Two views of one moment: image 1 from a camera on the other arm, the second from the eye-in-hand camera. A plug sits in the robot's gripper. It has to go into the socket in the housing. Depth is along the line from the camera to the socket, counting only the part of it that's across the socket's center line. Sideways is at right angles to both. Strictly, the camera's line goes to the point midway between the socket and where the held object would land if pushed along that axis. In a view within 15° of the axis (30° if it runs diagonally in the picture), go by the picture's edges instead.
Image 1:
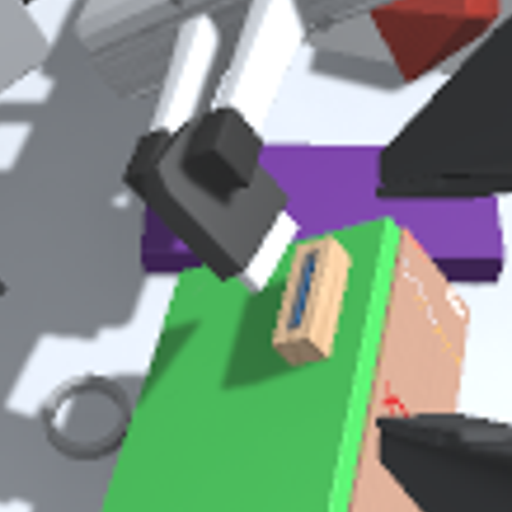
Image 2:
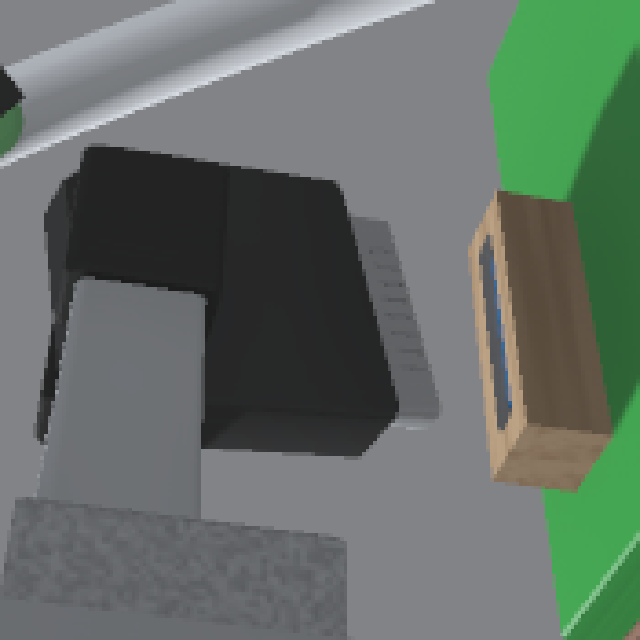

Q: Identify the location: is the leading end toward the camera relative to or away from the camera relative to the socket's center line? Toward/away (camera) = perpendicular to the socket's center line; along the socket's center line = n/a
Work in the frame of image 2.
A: toward
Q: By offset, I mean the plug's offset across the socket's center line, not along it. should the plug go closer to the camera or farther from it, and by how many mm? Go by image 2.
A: farther from the camera, 2.3 mm
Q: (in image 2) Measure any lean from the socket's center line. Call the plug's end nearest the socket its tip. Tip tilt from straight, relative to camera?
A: 18° away from the camera.
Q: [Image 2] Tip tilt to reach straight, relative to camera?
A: 18° toward the camera.
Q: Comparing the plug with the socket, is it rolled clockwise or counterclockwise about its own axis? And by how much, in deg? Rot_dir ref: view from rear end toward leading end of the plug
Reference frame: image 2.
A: 2° clockwise
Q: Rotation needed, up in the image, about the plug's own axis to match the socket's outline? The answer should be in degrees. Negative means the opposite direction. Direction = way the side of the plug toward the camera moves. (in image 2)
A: +2
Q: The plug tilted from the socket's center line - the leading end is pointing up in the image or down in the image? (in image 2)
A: up
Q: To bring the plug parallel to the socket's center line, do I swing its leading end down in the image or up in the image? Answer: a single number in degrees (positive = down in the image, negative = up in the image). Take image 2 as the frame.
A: +2
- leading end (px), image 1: (276, 259)
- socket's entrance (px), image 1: (302, 289)
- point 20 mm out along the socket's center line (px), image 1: (260, 243)
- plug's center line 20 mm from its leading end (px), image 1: (225, 205)
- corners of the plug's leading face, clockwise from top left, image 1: (289, 231), (299, 225), (262, 289), (251, 294)
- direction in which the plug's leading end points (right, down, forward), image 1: [0.69, 0.69, 0.24]
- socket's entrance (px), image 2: (494, 328)
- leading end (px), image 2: (405, 320)
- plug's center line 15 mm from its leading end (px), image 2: (290, 307)
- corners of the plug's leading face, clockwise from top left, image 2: (388, 217), (443, 413), (424, 432), (371, 237)
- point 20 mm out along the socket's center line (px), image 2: (329, 303)
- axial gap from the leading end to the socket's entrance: 11.3 mm
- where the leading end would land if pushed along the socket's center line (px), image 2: (499, 334)
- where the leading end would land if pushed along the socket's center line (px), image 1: (299, 284)
